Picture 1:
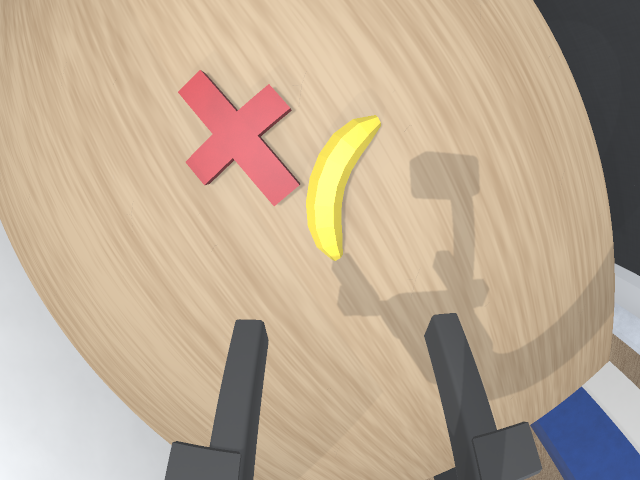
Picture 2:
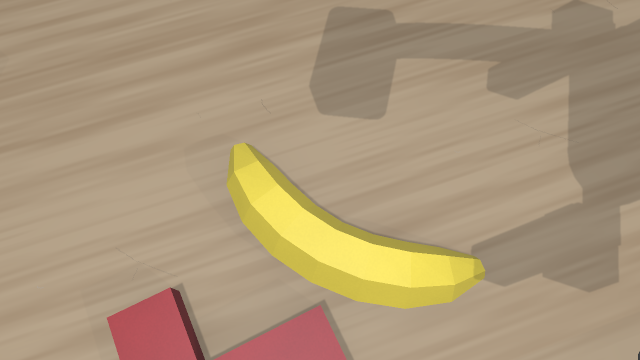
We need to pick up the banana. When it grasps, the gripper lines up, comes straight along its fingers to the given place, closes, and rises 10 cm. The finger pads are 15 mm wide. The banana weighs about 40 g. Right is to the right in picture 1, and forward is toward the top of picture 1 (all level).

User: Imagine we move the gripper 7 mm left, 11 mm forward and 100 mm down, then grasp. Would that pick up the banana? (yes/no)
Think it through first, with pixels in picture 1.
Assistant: Open fingertips: (280, 235) and (372, 234)
Their height above the table: 29 mm
Way in: clear.
Between the pads: nothing. They close 7 mm short of it.
Answer: no

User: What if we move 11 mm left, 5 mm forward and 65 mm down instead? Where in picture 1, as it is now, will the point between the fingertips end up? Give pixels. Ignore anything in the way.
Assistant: (320, 260)

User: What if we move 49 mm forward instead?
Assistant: (353, 202)

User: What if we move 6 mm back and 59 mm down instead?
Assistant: (339, 282)
